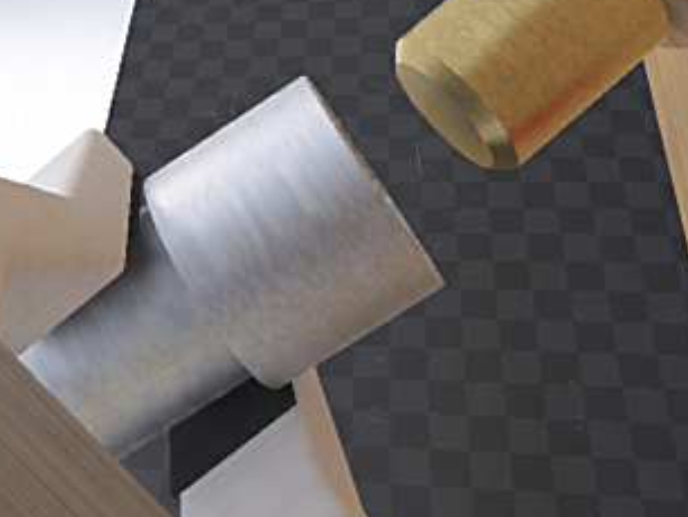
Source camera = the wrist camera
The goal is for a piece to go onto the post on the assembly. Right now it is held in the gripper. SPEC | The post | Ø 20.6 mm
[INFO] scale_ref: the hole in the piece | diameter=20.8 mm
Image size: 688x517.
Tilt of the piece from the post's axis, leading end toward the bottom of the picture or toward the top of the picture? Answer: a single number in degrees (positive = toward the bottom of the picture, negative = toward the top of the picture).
7.9
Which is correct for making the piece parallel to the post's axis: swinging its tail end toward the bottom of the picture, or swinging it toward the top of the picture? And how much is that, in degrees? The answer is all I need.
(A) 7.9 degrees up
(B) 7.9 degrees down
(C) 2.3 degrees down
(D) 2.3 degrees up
B
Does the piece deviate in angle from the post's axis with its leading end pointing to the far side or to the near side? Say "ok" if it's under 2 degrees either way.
near side
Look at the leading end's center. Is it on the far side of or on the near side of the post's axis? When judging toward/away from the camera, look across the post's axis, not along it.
near side
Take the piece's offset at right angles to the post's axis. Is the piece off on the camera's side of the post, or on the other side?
the camera's side
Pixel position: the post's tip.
[443, 115]
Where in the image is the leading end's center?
[374, 177]
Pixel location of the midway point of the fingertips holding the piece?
[155, 292]
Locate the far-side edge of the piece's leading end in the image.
[377, 178]
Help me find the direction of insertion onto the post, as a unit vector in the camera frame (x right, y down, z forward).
[0.77, -0.64, 0.08]
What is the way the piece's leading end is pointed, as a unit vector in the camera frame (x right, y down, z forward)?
[0.82, -0.55, -0.12]
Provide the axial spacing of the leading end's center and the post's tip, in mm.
12.3 mm
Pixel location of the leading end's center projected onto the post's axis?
[366, 180]
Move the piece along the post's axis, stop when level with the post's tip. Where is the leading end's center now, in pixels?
[454, 108]
